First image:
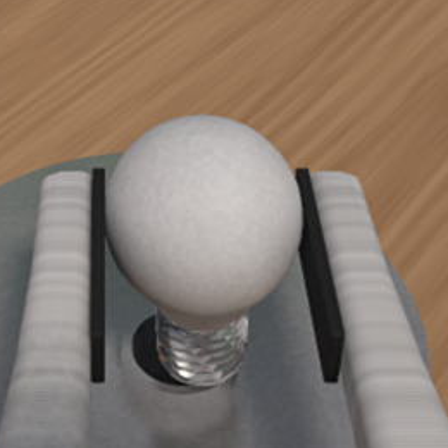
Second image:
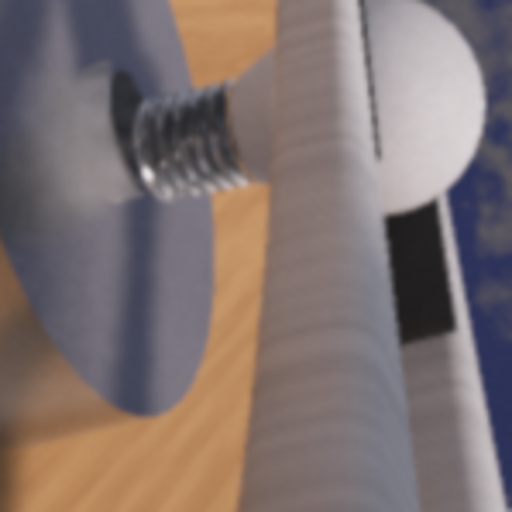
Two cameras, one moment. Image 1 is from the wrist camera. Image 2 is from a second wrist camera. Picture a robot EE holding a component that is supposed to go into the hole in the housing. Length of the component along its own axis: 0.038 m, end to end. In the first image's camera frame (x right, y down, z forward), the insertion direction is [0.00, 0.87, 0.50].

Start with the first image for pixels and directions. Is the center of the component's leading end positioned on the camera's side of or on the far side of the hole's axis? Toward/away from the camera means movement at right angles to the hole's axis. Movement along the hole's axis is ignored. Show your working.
The first image: leading end at x=201, y=348, hole at x=179, y=346
The second image: leading end at x=156, y=150, hole at x=132, y=125
Let g be the gap along the axis, d the offset away from the first image's camera, and s the offset to the right in the first image
s ≈ 2.9 mm
In the first image it looks -0.1 mm out along the axis: 0.67 g + 0.75 d - 0.01 s = -0.1
In the second image it looks 1.9 mm out along the axis: 0.95 g + 0.27 d + 0.18 s = 1.9
Solving: g = 2.0 mm, d = -1.9 mm
Answer: camera's side
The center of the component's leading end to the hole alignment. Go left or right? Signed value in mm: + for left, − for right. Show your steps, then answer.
Leading end at x=201, y=348, hole at x=179, y=346
Gap along the axis ≈ 2.0 mm
Pushed straight in, it lands at x=200, y=359
Its miss has a component of 21.8 px right
Scale that way ≈ 7.56 px/mm
Offset = 21.8 / 7.56 = 2.9 mm
Answer: 2.9
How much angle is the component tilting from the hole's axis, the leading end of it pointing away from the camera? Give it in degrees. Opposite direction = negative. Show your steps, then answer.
Leading end at x=201, y=348
30 mm back along its center line: x=202, y=192
If it were straight, that would be at x=211, y=172
The difference has a component of 19.9 px towards the camera
At about 5.66 px/mm, that's 19.9 / 5.66 = 3.5 mm
Its back end leans asin(3.5 / 30) = 7° that way, so its leading end points away from the camera
Answer: 7
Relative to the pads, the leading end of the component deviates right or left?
right
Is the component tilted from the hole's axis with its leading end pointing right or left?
right
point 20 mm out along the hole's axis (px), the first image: x=184, y=234
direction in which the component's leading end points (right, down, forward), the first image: [0.04, 0.80, 0.60]
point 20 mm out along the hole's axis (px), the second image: x=297, y=78
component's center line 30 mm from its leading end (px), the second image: x=406, y=93
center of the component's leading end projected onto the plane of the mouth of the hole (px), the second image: x=140, y=155
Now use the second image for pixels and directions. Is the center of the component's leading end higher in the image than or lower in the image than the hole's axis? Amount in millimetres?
lower, 3.4 mm
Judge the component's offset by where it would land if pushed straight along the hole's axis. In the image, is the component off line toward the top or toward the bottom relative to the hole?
Toward the bottom
